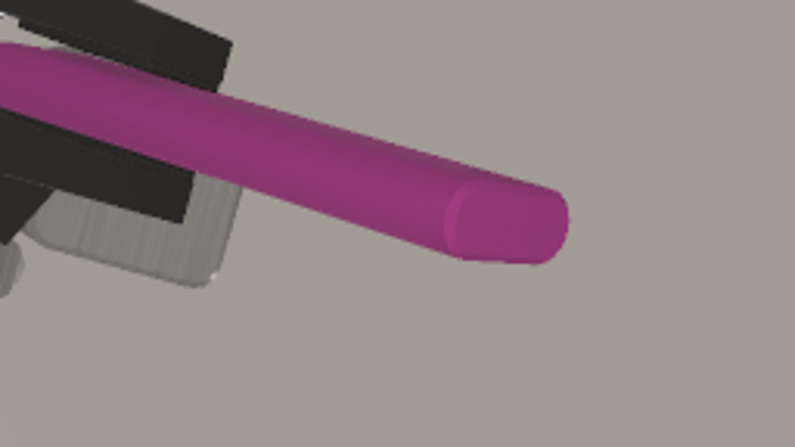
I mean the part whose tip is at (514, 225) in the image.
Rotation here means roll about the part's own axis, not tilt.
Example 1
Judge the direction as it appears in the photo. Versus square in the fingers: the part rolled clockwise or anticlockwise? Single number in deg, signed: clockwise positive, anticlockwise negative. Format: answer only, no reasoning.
-8.8
